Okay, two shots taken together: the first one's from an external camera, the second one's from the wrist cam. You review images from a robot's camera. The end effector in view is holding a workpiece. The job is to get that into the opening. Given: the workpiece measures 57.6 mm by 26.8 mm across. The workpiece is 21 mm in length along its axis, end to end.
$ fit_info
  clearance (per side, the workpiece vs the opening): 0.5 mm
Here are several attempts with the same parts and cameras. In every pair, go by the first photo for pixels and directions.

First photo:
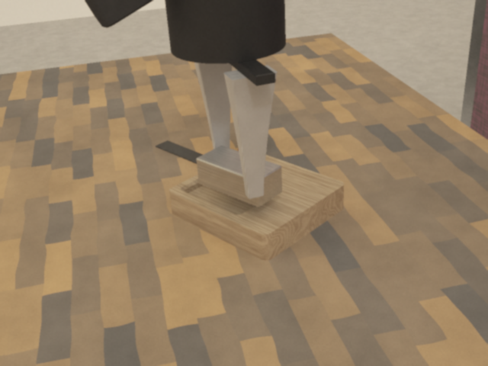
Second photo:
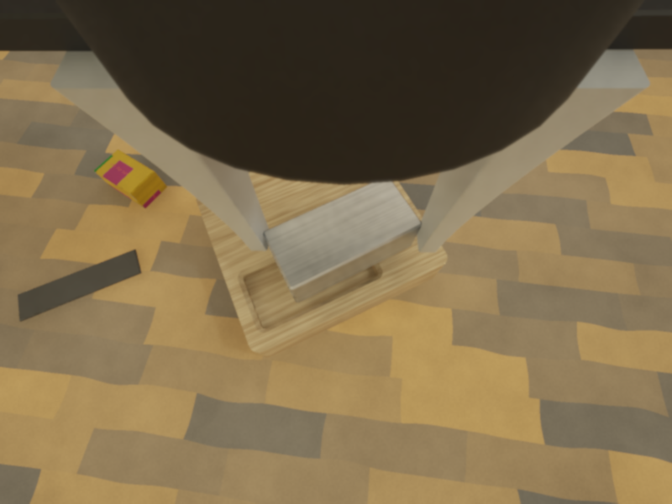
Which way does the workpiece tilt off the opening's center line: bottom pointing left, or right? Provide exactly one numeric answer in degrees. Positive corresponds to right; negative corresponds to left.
0
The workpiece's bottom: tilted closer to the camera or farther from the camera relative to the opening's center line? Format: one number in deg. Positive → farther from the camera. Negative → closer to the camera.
0
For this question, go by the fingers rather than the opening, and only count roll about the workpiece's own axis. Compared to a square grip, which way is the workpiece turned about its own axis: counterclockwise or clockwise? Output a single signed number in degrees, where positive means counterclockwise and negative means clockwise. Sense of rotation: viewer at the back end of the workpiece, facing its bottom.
29
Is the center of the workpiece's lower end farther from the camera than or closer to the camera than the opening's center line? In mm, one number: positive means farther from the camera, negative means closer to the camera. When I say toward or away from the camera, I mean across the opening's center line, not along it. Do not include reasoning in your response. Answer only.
-11.5
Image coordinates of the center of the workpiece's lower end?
(239, 187)
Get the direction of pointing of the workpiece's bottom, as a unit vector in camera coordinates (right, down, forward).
[0.06, 0.87, 0.49]
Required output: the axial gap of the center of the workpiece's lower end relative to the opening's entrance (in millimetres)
9.6

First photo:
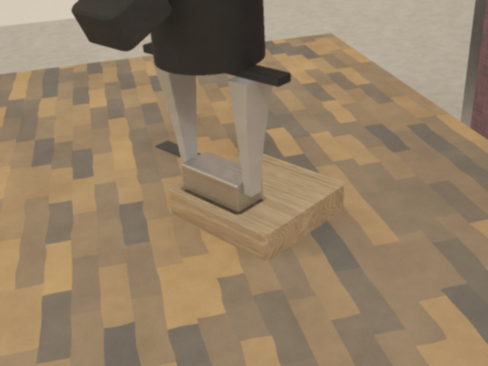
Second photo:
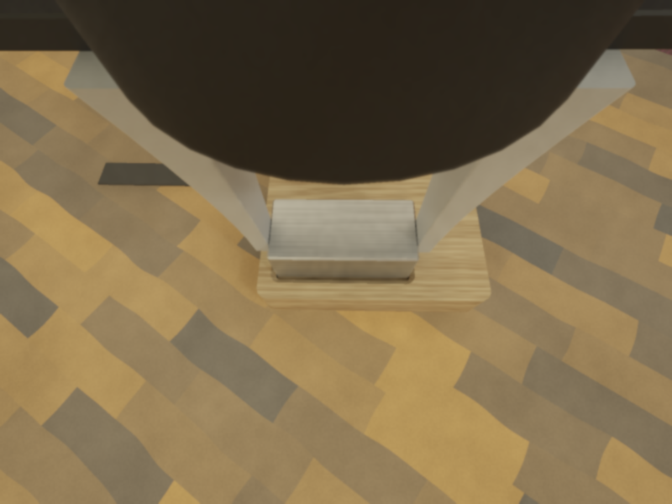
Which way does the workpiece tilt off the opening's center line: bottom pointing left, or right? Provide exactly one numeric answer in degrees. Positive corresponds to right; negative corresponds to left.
0
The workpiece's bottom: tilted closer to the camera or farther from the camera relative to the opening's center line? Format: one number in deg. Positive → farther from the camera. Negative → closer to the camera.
0
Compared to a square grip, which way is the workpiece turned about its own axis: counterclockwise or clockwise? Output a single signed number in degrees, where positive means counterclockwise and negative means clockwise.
0
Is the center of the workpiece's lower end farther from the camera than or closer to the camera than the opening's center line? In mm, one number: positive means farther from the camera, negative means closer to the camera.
0.0
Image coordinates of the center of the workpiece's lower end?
(222, 192)
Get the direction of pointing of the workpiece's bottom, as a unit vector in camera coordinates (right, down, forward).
[0.06, 0.87, 0.48]
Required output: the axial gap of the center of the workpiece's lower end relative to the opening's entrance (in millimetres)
0.2
